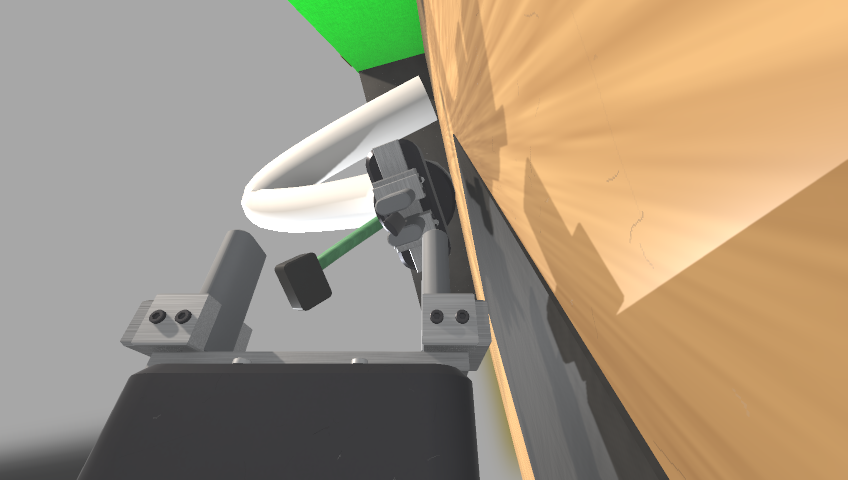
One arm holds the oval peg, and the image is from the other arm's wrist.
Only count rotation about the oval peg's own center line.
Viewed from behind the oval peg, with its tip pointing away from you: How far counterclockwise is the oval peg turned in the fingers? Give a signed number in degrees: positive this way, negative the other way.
-22

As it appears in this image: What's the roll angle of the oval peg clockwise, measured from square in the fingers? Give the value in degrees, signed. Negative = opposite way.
-22
